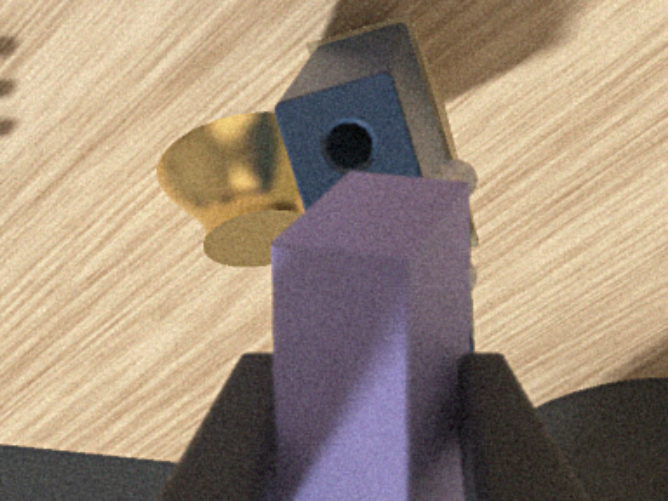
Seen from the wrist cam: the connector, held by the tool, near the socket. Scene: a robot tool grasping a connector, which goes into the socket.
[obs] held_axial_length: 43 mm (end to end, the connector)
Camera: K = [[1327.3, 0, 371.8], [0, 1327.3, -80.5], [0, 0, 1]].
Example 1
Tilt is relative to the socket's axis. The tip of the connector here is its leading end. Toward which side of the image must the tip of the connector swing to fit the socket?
Left
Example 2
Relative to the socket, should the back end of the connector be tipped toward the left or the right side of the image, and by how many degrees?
Toward the right side, 14.1 degrees
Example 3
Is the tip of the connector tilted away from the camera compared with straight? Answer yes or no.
no
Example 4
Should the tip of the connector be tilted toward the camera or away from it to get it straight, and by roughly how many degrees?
Away from the camera, 5.3°
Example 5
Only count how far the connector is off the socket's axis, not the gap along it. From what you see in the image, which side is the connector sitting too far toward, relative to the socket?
The right
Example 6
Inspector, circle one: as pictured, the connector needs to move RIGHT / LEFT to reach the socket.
Left
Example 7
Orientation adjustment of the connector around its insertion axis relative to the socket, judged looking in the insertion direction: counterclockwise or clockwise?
counterclockwise
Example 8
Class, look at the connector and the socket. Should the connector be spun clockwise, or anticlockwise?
anticlockwise
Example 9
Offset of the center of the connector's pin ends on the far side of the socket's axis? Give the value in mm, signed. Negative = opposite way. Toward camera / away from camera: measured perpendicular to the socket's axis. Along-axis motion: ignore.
-1.7
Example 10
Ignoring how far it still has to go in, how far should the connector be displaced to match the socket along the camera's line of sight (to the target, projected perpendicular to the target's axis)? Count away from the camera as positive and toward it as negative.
+1.7 mm
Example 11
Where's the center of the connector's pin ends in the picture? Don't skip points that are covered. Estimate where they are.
(458, 275)
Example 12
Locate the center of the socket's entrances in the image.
(374, 230)
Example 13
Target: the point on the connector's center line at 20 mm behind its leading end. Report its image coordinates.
(411, 343)
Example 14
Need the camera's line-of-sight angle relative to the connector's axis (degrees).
25.7
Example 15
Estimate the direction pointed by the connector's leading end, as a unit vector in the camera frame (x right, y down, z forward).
[0.31, -0.11, 0.94]
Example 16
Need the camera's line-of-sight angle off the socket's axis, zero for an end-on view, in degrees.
16.3
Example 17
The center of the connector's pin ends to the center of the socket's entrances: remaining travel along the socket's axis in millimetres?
20.8 mm
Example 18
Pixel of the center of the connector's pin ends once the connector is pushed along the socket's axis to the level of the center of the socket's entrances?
(457, 226)
